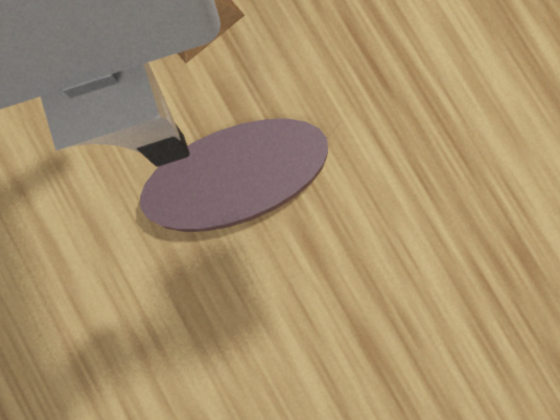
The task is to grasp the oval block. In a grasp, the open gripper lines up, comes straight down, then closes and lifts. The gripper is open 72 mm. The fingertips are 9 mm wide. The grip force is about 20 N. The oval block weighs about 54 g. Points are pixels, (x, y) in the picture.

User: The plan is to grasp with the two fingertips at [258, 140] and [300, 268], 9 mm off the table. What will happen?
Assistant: A finger hits the oval block on the way in.
